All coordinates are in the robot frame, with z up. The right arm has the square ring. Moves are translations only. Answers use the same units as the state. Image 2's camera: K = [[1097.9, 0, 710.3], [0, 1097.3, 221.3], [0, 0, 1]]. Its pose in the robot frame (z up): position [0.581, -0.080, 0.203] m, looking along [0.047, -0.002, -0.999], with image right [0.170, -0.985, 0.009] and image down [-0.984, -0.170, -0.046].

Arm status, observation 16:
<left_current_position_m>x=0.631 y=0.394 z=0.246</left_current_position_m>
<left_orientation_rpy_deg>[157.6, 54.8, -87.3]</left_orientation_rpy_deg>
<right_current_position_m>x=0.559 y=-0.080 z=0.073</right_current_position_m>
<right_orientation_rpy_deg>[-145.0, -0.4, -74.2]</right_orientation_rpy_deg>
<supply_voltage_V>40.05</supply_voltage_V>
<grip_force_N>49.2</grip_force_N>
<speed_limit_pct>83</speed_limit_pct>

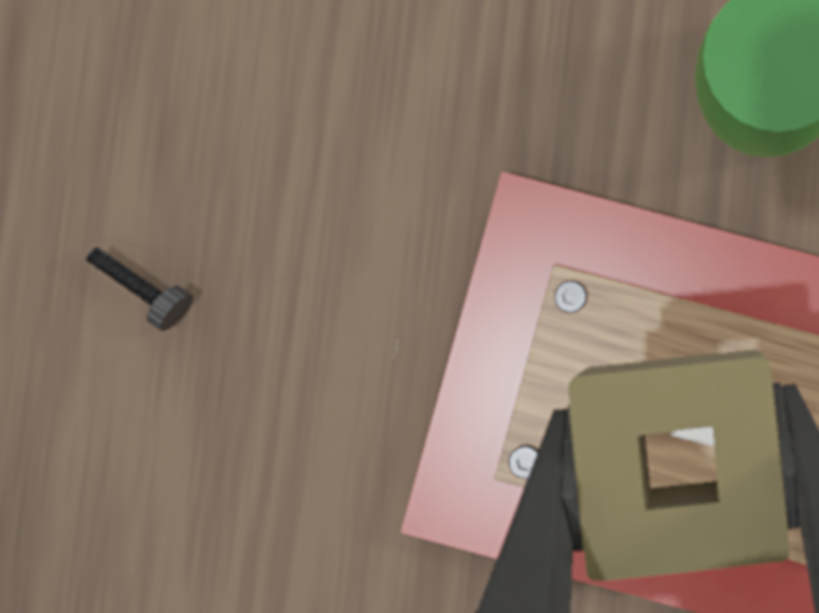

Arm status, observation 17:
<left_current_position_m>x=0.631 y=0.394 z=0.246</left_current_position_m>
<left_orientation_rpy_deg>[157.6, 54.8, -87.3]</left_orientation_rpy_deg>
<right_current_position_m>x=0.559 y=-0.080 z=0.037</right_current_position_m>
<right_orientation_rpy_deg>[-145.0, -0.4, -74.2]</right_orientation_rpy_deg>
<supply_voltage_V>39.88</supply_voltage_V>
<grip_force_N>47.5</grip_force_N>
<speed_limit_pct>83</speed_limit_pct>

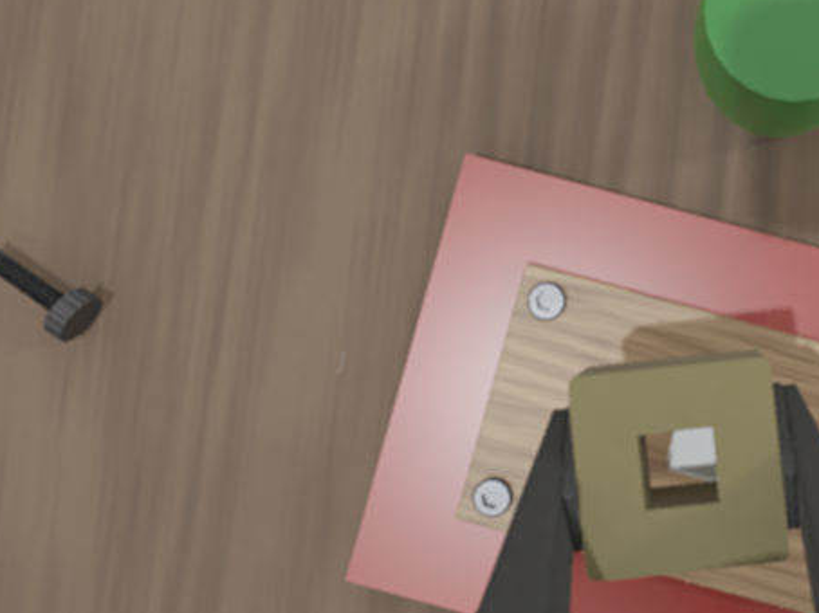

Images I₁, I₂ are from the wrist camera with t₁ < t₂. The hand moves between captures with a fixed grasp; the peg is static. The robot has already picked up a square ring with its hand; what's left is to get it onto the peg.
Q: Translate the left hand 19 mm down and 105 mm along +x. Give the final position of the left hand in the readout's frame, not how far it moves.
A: x=0.736 y=0.394 z=0.227
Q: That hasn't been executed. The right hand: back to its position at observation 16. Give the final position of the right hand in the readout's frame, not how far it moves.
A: x=0.559 y=-0.080 z=0.073
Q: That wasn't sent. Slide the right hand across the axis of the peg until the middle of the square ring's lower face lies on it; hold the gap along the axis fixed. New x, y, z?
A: x=0.559 y=-0.083 z=0.037
